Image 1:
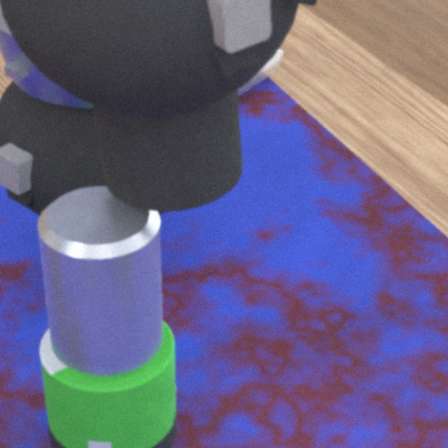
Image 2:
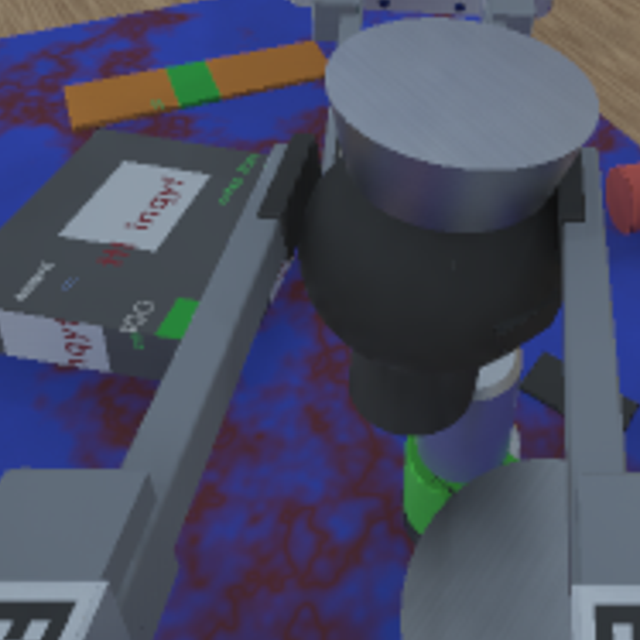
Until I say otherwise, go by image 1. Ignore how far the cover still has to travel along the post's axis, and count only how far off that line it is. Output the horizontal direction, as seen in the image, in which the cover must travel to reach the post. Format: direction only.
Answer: left
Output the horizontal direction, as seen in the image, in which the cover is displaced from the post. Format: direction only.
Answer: right
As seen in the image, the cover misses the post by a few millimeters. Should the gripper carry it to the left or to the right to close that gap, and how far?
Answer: To the left, 16.4 mm
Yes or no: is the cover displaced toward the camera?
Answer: No
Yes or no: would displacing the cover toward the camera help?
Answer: Yes
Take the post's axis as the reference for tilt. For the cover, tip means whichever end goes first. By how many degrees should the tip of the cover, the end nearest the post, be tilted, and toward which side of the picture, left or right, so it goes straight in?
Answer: 5° to the left
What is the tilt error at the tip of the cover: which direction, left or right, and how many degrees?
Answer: Right, 5°
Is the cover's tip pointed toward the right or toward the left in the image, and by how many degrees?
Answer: Toward the right, 5°
